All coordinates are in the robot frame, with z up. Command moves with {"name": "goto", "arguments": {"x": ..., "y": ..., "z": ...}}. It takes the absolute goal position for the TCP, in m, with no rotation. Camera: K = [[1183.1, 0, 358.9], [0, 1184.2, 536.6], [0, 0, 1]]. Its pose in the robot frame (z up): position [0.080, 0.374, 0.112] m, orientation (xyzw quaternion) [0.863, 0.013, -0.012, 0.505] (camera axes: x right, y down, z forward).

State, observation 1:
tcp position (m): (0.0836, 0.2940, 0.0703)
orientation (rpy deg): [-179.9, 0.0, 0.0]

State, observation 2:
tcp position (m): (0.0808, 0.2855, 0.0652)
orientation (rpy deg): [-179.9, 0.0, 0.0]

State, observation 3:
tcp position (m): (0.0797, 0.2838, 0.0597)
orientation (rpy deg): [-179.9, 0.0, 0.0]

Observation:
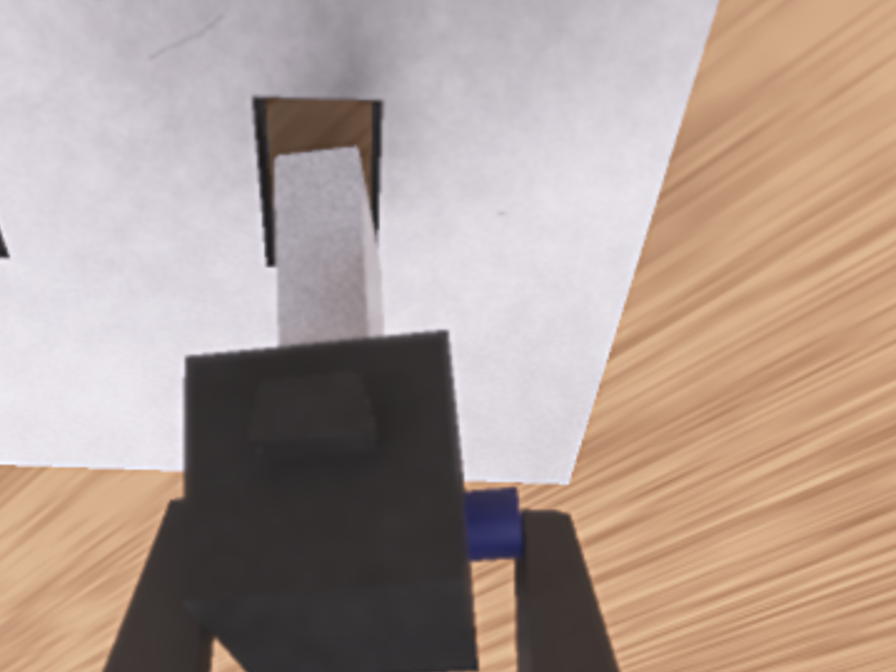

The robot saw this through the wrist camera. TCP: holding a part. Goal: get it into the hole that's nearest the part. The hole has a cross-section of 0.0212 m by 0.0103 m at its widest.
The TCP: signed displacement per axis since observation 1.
(-0.0039, -0.0102, -0.0106)
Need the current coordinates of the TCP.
(0.0797, 0.2838, 0.0597)
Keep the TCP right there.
{"name": "goto", "arguments": {"x": 0.0797, "y": 0.2838, "z": 0.0597}}
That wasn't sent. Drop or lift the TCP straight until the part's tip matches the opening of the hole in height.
{"name": "goto", "arguments": {"x": 0.0797, "y": 0.2838, "z": 0.0542}}
